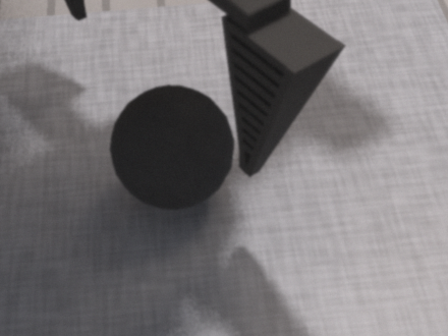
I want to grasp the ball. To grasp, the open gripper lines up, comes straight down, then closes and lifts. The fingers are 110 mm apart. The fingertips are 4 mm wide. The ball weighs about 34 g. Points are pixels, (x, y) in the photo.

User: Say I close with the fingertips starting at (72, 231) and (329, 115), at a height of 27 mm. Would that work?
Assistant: No.
